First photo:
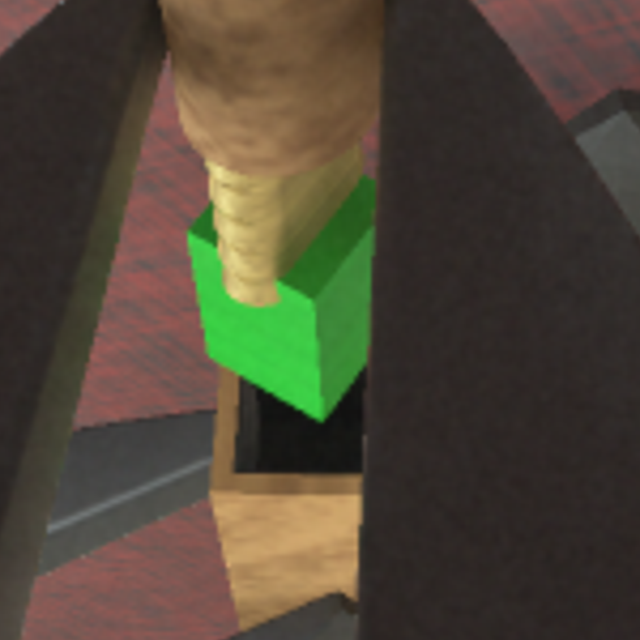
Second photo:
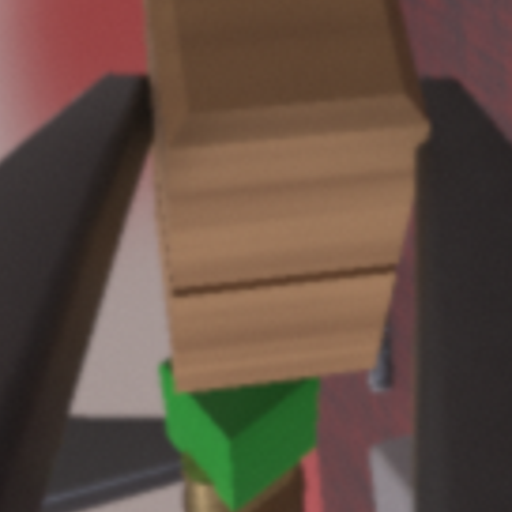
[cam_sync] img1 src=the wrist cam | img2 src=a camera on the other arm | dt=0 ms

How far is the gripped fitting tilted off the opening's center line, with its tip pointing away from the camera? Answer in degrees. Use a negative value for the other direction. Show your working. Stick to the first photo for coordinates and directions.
If it were straight, the gripped fitting would be seen about 28° from end-on
It's seen about 30° from end-on
Its back end leans 30 - 28 = 2° away from the camera, so its tip points toward the camera
So: -2
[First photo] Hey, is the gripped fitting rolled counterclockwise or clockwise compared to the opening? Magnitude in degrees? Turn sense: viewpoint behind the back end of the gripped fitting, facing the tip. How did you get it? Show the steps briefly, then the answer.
Across its tip, its midline runs from (251, 311) to (358, 371)
Matched to the opening, that would run from (239, 340) to (368, 342)
So it's rolled about 31° clockwise
So: Clockwise, 31°
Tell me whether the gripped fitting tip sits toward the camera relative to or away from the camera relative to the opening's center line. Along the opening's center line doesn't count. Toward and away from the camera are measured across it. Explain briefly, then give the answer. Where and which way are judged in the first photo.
The first photo: tip at (304, 341), opening at (311, 405)
The second photo: tip at (238, 369), opening at (262, 292)
Let g be the gap along the axis, d the offset away from the first photo's camera, and s the offset to the right in the first photo
s ≈ -0.1 mm
In the first photo it looks 6.1 mm out along the axis: 0.44 g + 0.9 d = 6.1
In the second photo it looks 8.8 mm out along the axis: 0.47 g - 0.06 d - 0.88 s = 8.8
Solving: g = 18.3 mm, d = -2.2 mm
So: Toward
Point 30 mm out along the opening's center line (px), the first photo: (298, 260)
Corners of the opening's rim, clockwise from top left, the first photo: (248, 344), (381, 345), (378, 470), (238, 468)
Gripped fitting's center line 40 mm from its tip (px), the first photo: (281, 78)
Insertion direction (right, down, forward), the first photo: [-0.01, 0.58, 0.82]
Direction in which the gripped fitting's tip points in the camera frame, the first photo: [-0.01, 0.61, 0.79]
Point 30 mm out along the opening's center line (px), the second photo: (253, 409)
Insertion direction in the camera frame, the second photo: [0.10, -0.53, -0.84]
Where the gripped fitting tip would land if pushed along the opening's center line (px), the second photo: (242, 293)
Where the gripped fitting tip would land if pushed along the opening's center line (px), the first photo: (312, 423)
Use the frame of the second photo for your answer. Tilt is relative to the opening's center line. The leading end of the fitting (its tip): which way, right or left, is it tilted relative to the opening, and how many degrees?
Left, 2°
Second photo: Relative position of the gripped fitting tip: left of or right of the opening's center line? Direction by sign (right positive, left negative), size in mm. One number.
-2.0
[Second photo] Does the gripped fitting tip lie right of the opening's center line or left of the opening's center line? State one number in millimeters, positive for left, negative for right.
2.0
